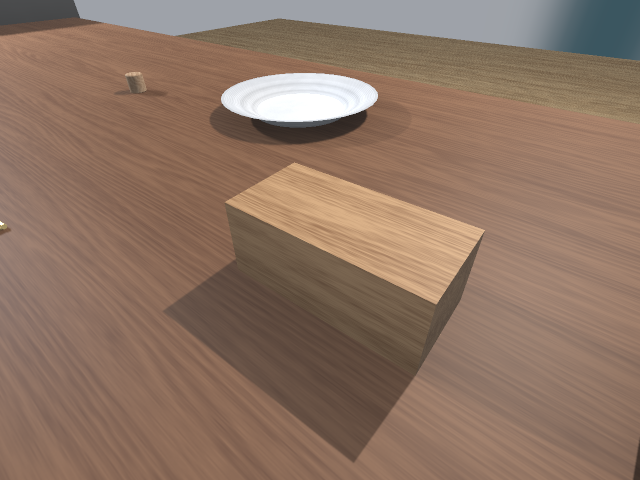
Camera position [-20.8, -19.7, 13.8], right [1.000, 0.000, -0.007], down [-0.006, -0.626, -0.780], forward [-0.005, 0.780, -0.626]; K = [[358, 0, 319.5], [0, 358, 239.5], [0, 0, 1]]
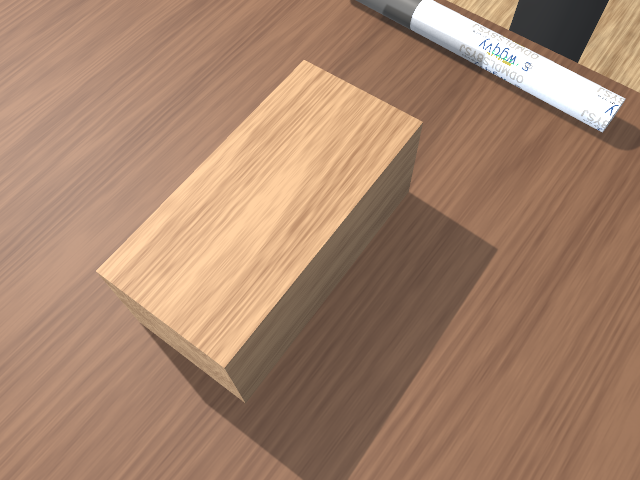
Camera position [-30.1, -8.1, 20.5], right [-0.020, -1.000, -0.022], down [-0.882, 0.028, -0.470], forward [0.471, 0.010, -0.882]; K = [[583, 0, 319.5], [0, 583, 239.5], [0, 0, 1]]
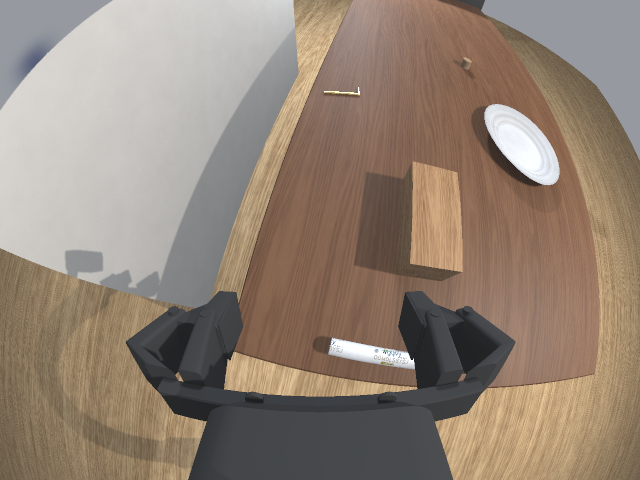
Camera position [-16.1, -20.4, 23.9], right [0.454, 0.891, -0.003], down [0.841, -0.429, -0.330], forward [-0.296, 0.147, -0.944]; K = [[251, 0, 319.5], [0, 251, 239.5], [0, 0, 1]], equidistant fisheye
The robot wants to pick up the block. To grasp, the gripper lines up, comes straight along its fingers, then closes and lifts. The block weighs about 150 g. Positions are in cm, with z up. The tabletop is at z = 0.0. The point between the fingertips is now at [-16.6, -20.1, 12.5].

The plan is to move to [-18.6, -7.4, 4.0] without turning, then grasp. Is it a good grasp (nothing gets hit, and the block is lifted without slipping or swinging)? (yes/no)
yes

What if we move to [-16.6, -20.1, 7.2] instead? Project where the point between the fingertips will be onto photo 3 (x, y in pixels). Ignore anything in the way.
[320, 316]

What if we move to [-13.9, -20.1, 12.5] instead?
[348, 364]

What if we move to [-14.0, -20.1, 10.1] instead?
[343, 357]

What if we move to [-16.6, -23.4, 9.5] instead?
[269, 340]

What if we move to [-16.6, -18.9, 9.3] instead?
[339, 306]

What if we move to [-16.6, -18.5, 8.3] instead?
[344, 303]

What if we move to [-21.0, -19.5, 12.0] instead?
[292, 229]

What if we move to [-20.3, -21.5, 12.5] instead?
[260, 256]
